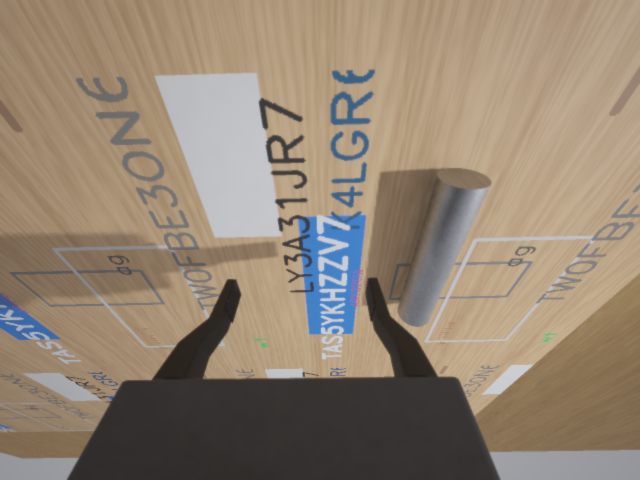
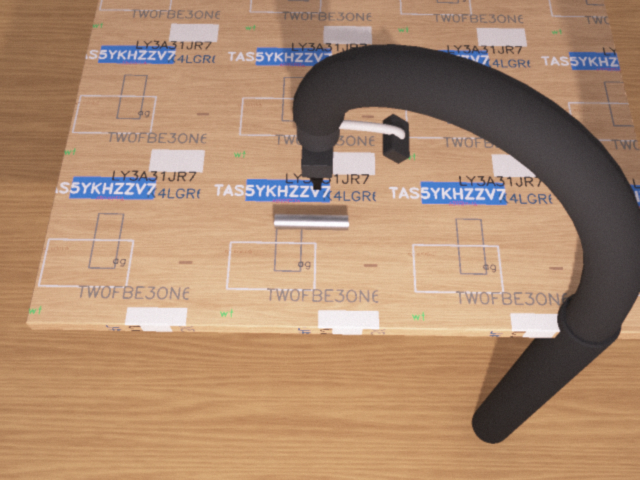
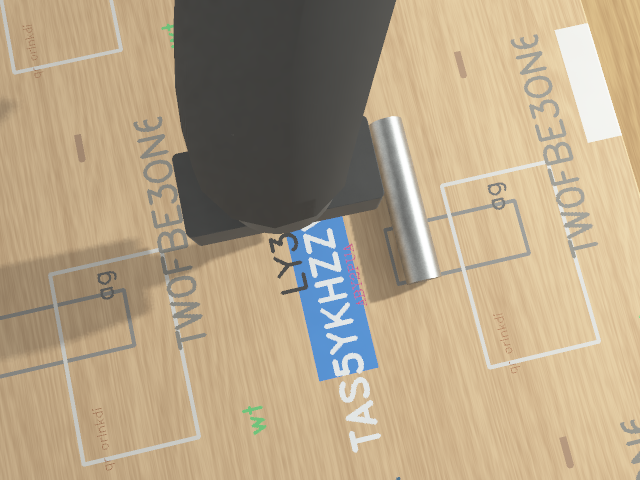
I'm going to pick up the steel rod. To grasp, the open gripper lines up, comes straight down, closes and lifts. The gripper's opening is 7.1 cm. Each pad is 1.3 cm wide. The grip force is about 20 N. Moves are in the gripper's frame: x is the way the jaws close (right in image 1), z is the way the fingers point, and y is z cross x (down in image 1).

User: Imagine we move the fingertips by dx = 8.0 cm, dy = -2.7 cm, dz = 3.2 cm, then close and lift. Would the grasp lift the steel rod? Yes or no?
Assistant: Yes

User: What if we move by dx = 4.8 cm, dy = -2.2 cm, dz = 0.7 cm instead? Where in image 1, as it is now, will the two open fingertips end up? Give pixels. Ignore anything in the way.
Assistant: (324, 247) and (460, 245)

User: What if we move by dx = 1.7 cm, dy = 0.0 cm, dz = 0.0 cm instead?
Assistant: (270, 286) and (397, 285)

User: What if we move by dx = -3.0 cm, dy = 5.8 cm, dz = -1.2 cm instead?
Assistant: (208, 358) and (314, 357)

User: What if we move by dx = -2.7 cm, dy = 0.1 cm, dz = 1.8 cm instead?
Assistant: (203, 266) and (318, 265)

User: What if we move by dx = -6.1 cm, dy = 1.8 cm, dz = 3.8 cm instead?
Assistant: (172, 263) and (271, 261)

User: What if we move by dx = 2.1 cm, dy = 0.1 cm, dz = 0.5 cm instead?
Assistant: (278, 281) and (401, 280)
